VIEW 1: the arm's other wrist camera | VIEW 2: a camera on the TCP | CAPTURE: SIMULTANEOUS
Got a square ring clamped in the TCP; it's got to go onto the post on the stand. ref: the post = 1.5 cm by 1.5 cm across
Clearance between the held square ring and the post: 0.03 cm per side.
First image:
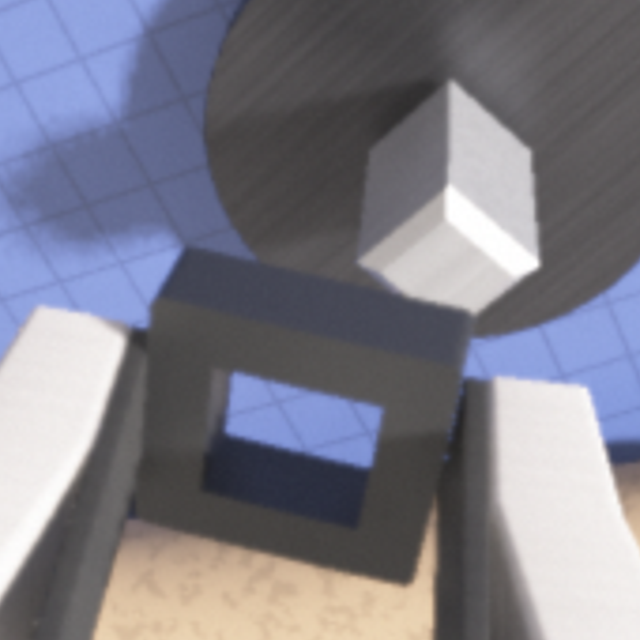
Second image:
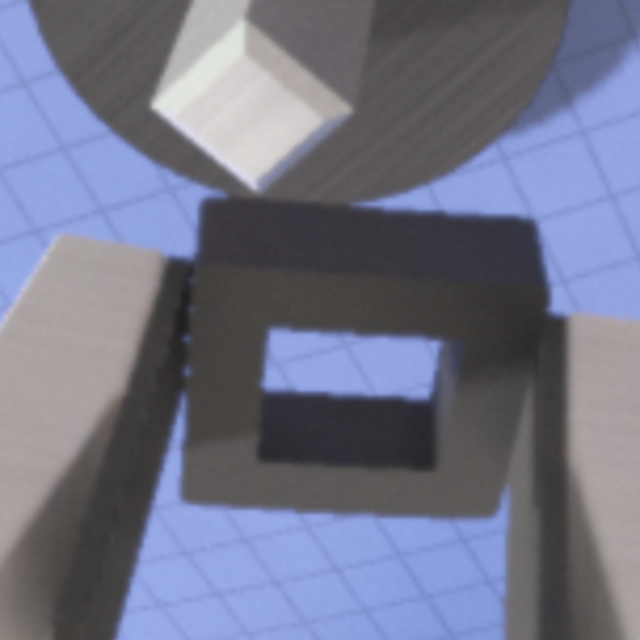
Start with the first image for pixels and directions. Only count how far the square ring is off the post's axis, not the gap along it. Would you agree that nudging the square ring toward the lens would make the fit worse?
Yes

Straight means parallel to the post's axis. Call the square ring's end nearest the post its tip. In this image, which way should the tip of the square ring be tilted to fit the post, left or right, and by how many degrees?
Left, 7 degrees

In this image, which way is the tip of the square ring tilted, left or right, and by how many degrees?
Right, 7 degrees

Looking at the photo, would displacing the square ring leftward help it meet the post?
No

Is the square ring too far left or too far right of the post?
left

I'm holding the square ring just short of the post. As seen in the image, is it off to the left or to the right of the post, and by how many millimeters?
To the left, 13.5 mm
